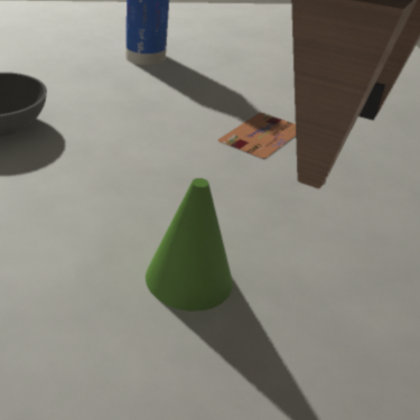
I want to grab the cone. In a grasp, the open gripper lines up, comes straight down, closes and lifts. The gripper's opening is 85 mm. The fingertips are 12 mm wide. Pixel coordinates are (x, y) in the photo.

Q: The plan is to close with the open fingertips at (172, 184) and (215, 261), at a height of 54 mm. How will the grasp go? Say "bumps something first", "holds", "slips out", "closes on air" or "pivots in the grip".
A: holds
